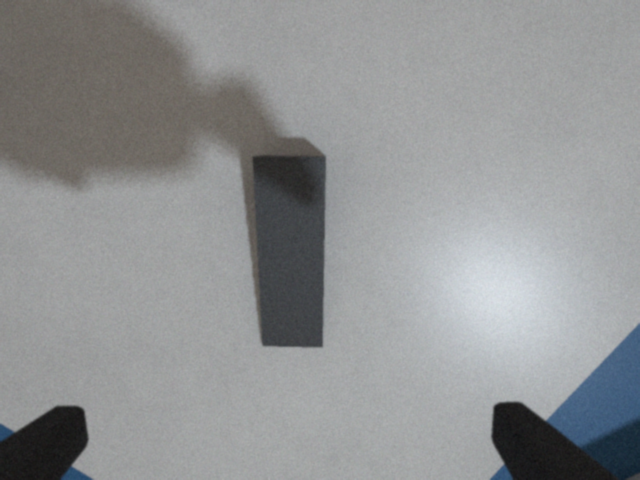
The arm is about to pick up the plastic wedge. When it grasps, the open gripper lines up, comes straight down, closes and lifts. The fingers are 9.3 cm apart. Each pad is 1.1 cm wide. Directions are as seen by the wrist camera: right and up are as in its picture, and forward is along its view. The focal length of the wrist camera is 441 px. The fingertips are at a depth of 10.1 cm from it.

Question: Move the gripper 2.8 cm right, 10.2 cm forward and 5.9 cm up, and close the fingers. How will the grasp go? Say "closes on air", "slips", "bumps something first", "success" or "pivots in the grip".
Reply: bumps something first

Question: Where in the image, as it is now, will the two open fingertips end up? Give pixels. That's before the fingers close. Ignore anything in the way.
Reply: [264, 205] and [466, 201]

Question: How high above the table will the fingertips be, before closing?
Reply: 1.4 cm
